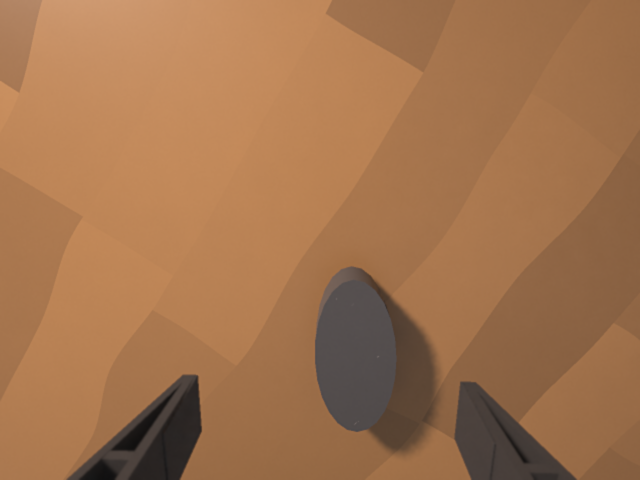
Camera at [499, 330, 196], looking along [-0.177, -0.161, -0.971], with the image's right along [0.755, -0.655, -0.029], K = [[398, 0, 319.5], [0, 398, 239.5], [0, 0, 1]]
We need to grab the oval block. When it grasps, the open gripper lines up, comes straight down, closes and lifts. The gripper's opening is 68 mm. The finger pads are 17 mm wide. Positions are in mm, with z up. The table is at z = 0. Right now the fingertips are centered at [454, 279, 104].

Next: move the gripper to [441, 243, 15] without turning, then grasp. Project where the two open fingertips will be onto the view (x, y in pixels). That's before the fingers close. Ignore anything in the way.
[287, 353] and [423, 356]

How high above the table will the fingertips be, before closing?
15 mm

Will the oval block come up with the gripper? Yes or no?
Yes
